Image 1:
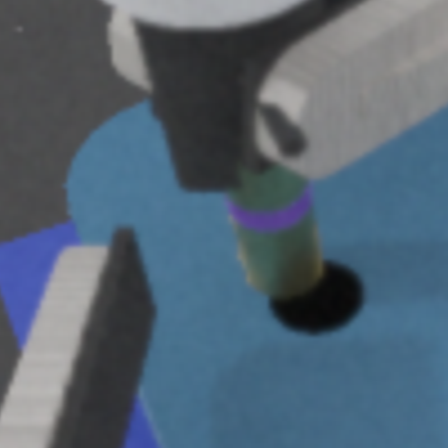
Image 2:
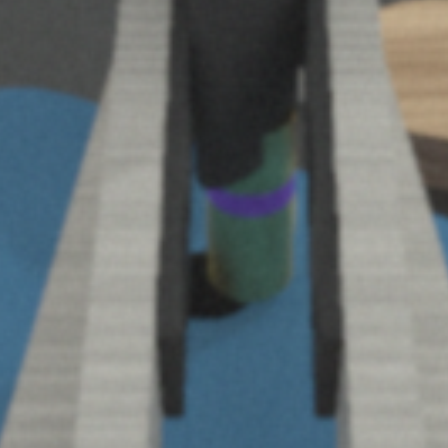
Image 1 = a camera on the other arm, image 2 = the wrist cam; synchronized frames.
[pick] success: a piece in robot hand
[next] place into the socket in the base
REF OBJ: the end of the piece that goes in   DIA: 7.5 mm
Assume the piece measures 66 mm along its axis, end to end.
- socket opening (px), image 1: [317, 296]
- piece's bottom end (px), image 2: [250, 273]
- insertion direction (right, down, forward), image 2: [0.02, 0.82, 0.58]
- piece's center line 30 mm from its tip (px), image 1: [233, 23]
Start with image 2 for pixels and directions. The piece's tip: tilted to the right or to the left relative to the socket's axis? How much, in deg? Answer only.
left, 1°
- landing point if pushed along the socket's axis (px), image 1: [286, 277]
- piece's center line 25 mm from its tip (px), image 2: [249, 37]
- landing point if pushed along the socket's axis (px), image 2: [251, 284]
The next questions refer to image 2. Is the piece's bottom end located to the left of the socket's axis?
no
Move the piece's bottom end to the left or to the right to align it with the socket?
left
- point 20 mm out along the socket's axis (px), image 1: [292, 148]
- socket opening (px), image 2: [207, 284]
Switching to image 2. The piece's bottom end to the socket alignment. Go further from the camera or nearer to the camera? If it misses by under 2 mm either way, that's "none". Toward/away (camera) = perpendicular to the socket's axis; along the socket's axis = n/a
none
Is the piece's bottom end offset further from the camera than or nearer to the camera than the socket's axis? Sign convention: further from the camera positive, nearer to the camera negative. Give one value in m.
0.000
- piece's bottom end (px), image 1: [284, 268]
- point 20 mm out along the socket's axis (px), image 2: [199, 102]
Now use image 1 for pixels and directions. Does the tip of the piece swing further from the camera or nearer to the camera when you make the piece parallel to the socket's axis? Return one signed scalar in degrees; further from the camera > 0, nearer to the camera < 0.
0
